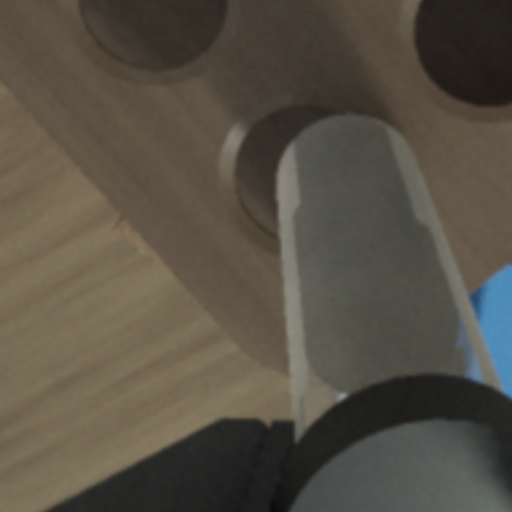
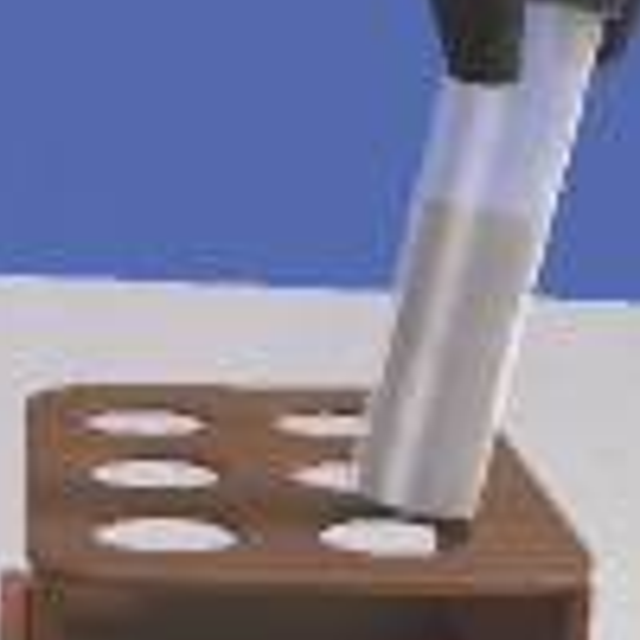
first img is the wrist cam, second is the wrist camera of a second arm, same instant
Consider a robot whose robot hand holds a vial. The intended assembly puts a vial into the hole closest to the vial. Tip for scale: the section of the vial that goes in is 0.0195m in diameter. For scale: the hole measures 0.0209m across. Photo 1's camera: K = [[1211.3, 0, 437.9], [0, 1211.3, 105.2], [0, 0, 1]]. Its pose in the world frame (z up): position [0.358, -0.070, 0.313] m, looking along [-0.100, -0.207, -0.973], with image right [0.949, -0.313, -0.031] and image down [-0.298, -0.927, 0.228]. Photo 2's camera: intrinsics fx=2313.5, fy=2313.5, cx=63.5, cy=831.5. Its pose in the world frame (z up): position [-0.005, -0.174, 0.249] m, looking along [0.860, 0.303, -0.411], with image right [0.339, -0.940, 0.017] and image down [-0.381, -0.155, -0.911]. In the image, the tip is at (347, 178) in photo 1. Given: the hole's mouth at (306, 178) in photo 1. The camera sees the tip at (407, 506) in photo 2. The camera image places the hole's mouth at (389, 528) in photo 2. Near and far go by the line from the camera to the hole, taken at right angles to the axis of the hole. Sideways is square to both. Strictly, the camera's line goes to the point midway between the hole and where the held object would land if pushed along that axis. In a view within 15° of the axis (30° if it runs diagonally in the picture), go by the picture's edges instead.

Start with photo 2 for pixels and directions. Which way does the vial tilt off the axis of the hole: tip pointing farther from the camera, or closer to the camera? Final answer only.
closer
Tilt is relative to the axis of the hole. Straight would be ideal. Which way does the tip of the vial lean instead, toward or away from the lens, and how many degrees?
Toward the lens, 7°
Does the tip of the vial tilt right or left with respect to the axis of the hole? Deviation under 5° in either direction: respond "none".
left
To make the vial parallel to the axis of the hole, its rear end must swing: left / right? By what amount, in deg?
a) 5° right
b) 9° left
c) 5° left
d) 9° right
b
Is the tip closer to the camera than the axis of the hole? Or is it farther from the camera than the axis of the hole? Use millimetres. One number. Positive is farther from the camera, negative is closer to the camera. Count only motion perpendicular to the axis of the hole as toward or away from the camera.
5.6
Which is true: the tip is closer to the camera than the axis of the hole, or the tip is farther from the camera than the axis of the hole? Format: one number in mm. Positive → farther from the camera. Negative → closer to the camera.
5.6
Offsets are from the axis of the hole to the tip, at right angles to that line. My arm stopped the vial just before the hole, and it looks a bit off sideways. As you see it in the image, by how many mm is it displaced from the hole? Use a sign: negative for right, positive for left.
-2.4 mm
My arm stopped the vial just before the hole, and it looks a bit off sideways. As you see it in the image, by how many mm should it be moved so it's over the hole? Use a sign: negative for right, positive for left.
+2.4 mm
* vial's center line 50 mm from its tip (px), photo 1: (388, 362)
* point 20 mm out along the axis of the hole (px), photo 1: (284, 224)
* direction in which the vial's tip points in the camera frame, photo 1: [-0.15, -0.31, 0.94]
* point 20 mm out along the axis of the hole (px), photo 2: (399, 394)
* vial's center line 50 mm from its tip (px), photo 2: (494, 163)
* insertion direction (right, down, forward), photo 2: [-0.02, 0.91, 0.41]
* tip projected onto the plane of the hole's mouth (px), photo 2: (406, 519)
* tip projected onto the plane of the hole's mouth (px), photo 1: (349, 174)
